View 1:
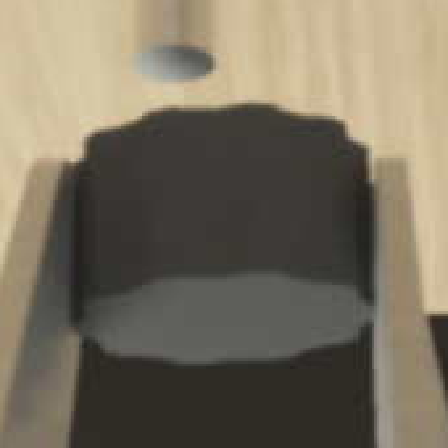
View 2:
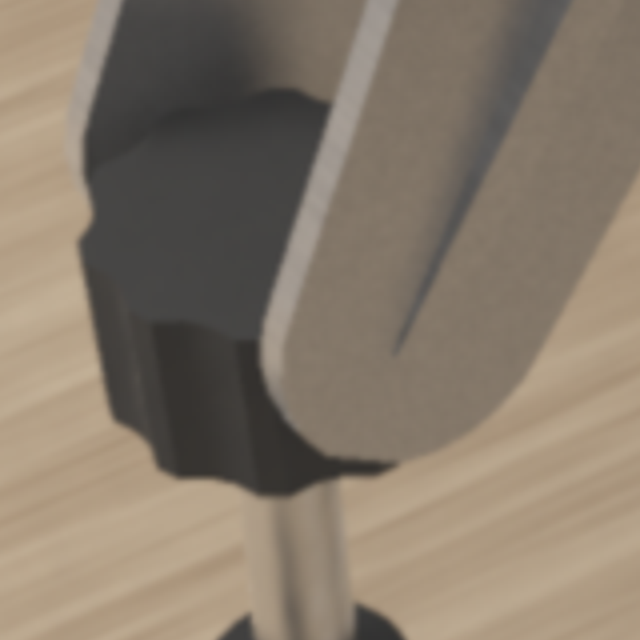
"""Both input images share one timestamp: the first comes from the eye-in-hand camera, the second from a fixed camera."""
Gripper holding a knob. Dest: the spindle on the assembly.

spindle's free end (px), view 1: (173, 64)
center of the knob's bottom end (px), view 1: (220, 159)
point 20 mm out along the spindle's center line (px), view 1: (167, 278)
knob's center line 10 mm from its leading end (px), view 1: (224, 270)
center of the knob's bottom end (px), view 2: (290, 369)
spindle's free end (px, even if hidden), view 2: (283, 430)
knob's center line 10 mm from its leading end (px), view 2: (273, 260)
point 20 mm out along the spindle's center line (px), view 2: (259, 203)
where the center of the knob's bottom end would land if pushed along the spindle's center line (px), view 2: (300, 466)
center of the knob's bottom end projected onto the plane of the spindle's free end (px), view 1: (222, 68)
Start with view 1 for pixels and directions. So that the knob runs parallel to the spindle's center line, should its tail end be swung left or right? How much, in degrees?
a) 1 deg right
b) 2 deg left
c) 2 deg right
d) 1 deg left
b
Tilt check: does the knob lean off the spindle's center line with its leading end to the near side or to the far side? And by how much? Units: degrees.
near side, 3 deg
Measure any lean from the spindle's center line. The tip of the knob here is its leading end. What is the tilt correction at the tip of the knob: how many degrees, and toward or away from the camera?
3° away from the camera
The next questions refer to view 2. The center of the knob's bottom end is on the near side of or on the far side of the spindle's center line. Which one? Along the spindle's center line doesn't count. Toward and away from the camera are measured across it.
near side
